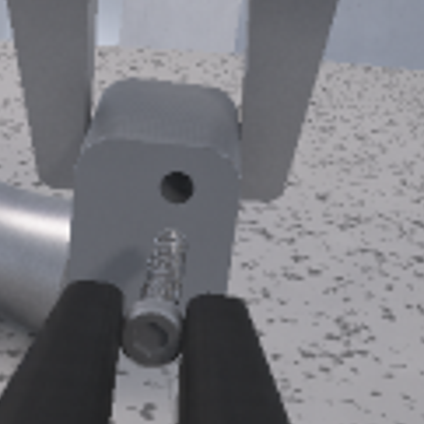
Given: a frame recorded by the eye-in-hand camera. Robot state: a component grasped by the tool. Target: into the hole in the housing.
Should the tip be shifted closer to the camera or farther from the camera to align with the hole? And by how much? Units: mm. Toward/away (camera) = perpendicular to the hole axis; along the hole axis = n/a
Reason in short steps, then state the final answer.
Tip at (171, 244), hole at (177, 188)
Gap along the axis ≈ 10.6 mm
Pushed straight in, it lands at (175, 212)
Its miss has a component of 24.5 px farther from the camera
Scale that way ≈ 7.35 px/mm
Offset = 24.5 / 7.35 = 3.3 mm
Final answer: 3.3 mm closer
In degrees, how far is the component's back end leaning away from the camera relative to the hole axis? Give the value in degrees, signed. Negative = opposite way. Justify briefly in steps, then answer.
If it were straight, the component would be seen about 23° from end-on
It's seen about 16° from end-on
Its back end leans 23 - 16 = 7° closer to the camera, so its tip points farther from the camera
Final answer: -7
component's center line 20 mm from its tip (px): (160, 296)
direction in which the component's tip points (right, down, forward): [0.12, -0.39, 0.91]
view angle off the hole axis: 20 deg
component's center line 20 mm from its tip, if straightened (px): (162, 317)
